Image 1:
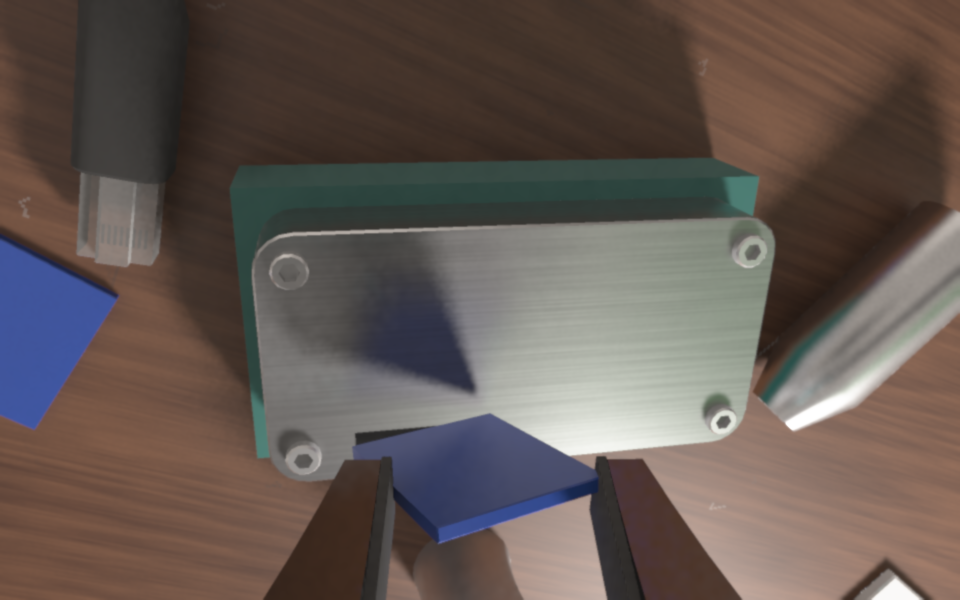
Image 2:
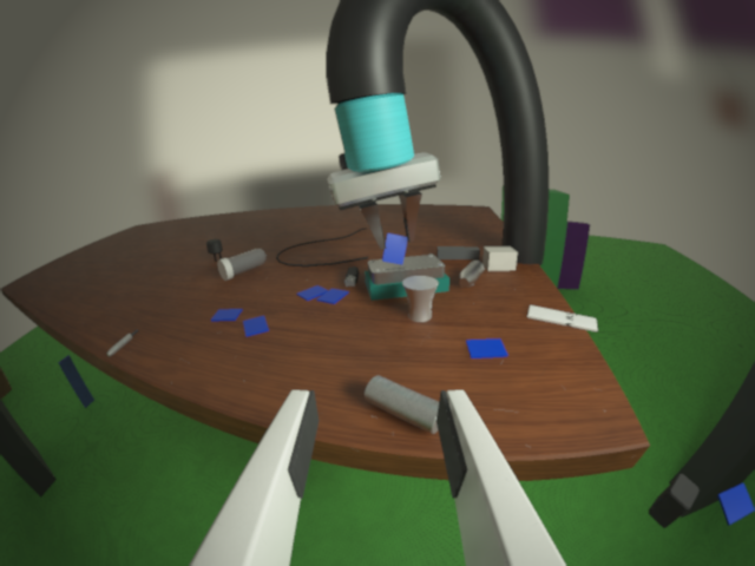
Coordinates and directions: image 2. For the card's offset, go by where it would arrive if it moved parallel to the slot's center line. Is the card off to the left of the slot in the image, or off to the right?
It's off to the left.
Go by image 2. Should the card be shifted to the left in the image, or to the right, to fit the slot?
It should be shifted to the right.
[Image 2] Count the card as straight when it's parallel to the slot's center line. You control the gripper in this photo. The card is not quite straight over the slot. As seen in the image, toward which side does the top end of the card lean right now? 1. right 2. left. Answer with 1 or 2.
1
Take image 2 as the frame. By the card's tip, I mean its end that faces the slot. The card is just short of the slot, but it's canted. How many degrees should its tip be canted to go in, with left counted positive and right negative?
-12.5°
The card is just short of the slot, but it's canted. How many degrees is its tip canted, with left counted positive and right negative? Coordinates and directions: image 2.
+12.5°
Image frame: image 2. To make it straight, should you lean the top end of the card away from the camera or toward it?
toward
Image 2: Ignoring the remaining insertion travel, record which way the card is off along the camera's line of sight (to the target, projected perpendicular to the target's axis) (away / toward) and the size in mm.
Away, 3.2 mm
